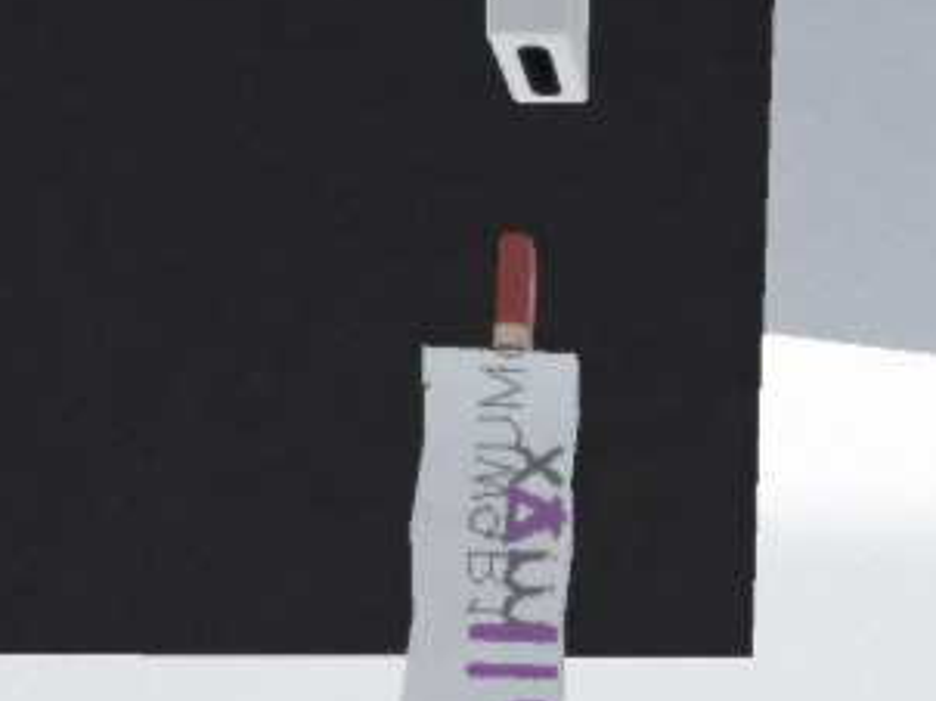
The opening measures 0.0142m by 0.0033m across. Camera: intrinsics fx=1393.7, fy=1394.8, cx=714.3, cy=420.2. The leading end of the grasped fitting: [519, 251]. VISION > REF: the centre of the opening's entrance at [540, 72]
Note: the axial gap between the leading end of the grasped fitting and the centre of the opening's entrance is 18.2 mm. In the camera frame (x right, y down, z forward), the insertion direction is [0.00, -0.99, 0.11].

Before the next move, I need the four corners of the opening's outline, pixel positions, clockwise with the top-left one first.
[513, 45], [548, 45], [564, 96], [532, 96]
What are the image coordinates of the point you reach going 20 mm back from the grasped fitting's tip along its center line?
[507, 454]
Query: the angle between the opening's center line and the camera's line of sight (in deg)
70
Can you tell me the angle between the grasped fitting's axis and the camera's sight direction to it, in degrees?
76
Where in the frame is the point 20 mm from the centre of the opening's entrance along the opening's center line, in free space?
[537, 269]
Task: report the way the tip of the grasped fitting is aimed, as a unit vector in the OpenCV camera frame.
[0.04, -0.99, 0.13]
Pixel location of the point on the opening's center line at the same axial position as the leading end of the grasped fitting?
[537, 251]
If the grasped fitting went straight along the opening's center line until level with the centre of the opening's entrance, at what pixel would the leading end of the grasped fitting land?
[522, 71]
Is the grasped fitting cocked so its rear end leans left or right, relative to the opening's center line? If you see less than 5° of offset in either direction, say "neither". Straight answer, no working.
neither
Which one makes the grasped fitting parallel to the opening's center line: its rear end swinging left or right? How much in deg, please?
2° right
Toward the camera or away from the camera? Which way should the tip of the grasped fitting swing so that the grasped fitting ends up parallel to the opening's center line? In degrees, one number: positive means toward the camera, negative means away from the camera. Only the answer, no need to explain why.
1
